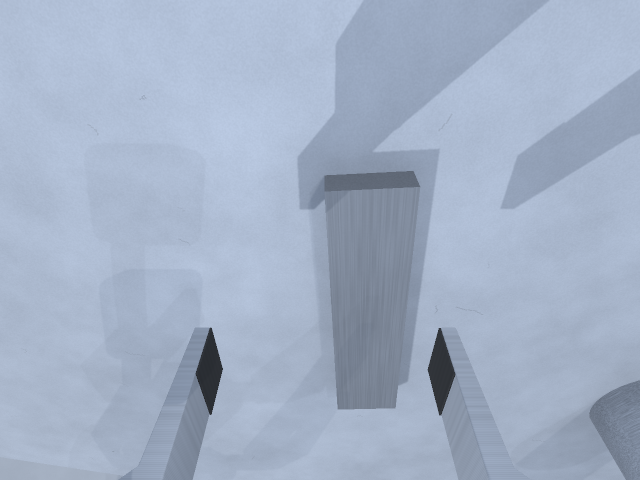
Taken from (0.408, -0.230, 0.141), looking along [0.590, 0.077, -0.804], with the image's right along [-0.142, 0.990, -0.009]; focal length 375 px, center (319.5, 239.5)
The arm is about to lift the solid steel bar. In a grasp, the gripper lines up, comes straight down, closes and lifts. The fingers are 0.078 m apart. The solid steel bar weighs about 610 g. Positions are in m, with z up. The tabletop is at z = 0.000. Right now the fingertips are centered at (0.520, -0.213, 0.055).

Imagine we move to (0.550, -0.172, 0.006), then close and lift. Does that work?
Yes

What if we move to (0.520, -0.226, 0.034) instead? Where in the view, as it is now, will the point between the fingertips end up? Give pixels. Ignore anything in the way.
(291, 302)

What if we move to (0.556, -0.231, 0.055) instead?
(269, 399)

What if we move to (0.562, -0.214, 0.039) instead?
(309, 377)

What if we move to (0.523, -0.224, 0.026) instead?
(297, 295)

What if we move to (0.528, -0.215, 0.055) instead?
(316, 361)
